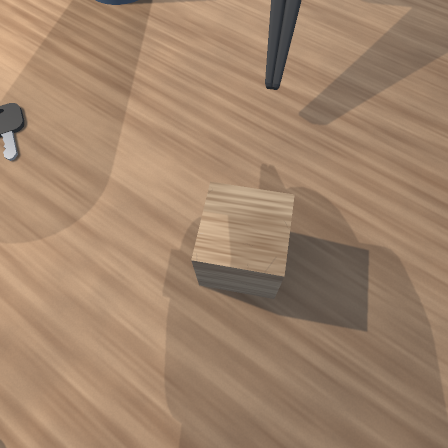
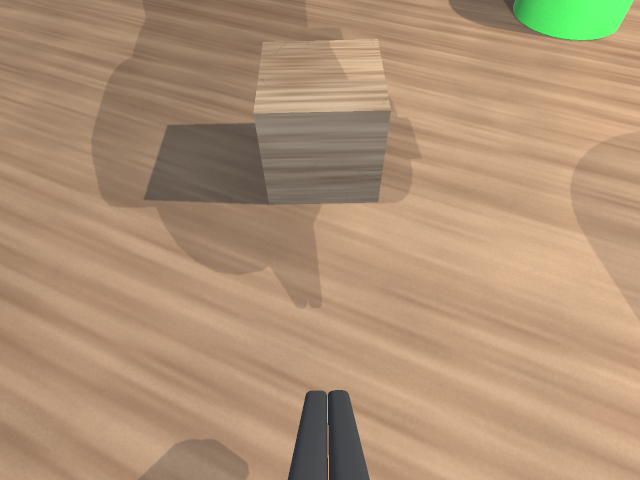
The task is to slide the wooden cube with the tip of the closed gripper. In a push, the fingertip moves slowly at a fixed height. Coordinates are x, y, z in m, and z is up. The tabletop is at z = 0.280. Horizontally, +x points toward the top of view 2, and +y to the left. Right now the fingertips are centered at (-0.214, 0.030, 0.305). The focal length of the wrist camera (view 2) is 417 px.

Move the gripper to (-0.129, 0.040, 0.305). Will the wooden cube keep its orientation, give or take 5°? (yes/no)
no

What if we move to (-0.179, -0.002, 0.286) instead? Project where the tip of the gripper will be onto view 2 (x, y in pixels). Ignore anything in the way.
(436, 302)

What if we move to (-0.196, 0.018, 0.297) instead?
(375, 341)

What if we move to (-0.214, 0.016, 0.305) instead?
(394, 412)

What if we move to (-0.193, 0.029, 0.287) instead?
(329, 348)
